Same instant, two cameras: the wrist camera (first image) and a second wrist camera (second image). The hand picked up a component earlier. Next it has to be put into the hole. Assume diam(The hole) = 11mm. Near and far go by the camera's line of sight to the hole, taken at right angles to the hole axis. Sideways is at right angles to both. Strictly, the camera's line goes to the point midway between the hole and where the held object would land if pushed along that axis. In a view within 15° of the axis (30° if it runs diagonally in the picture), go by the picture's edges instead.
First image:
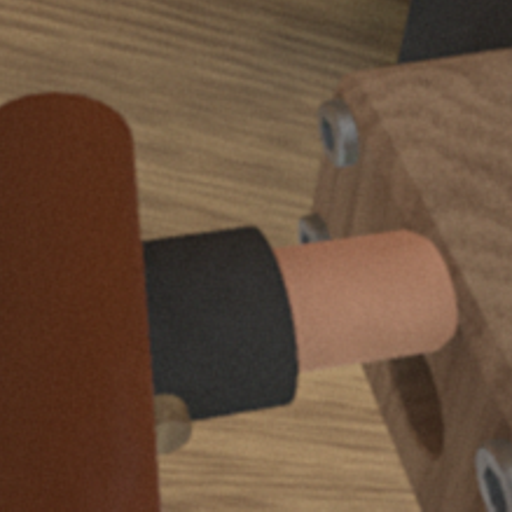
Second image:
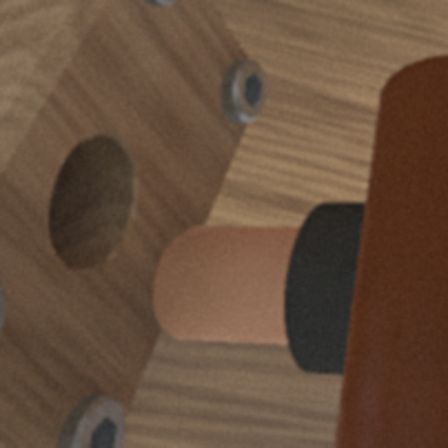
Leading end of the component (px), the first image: (432, 286)
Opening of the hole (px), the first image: (413, 387)
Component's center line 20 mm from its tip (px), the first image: (222, 319)
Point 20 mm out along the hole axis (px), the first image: (215, 426)
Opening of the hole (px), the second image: (96, 200)
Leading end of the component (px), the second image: (179, 280)
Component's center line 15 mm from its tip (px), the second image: (313, 284)
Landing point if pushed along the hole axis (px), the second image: (176, 280)
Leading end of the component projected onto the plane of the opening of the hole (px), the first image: (435, 286)

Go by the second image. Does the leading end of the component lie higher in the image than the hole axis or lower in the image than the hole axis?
Lower

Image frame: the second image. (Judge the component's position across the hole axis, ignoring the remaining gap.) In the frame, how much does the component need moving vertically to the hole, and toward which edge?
7 mm, toward the top edge

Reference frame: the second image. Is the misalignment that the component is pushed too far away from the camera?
Yes

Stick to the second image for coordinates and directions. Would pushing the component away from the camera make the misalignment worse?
Yes

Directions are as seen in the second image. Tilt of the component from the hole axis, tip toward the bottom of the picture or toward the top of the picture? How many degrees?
Up, 1 degree

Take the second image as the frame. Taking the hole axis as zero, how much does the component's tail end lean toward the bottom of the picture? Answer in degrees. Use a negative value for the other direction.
1

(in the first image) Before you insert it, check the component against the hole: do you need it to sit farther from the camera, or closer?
Farther

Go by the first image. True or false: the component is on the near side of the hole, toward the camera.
True
